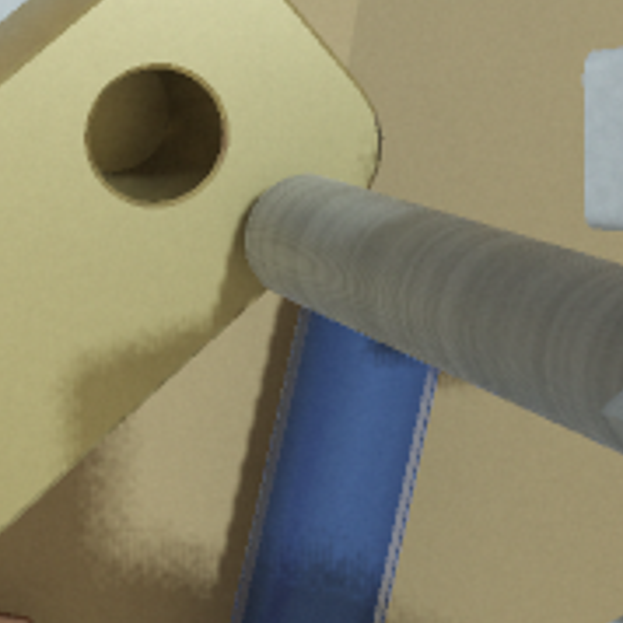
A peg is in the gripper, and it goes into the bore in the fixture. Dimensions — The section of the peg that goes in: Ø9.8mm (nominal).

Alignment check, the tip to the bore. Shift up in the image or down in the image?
up
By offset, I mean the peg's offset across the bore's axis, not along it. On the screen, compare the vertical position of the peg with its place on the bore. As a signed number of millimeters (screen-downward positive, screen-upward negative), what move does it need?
-8.0 mm
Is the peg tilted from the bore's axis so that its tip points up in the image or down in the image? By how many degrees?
up, 0.4°
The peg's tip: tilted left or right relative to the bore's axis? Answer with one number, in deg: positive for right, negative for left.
-6.0
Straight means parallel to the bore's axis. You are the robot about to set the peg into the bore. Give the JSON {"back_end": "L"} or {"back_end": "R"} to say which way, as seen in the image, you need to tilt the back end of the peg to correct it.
{"back_end": "L"}
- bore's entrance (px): (157, 135)
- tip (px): (305, 236)
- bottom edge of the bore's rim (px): (157, 202)
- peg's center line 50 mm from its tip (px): (586, 342)
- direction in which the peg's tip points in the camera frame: [-0.42, 0.03, 0.91]
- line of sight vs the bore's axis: 10.3°
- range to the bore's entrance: 17.7 cm
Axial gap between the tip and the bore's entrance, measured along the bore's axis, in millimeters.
Can't tell exactly when looking along the axis: about 0 to 7 mm. A side view would help.
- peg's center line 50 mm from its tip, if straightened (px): (502, 342)
